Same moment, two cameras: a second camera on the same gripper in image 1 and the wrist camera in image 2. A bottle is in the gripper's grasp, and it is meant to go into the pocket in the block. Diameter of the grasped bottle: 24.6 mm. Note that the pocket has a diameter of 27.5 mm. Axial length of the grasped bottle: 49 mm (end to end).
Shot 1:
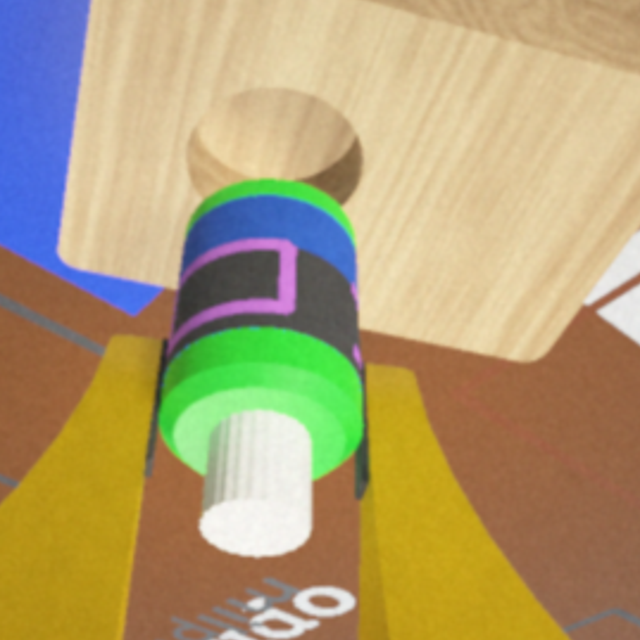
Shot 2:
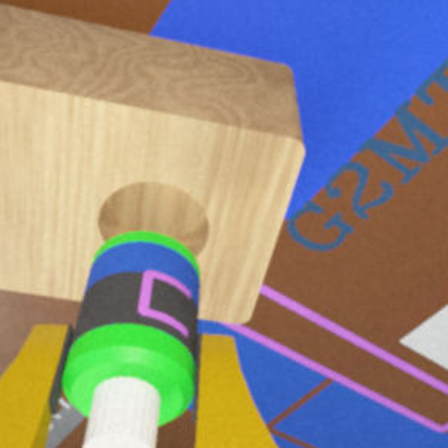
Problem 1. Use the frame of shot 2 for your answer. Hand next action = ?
It's lined up and straight, so guide it straight in.
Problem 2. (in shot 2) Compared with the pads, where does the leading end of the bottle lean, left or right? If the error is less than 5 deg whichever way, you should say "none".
none
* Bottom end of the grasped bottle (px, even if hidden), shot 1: (270, 236)
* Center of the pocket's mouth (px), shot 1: (274, 164)
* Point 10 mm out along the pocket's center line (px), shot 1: (272, 206)
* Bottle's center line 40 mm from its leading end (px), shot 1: (258, 465)
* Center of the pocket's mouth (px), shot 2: (154, 228)
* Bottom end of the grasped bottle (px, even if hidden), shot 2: (147, 268)
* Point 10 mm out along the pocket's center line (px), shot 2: (150, 254)
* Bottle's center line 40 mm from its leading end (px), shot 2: (124, 413)
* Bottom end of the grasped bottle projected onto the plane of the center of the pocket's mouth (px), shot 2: (153, 225)
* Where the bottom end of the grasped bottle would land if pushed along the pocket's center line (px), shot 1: (274, 168)
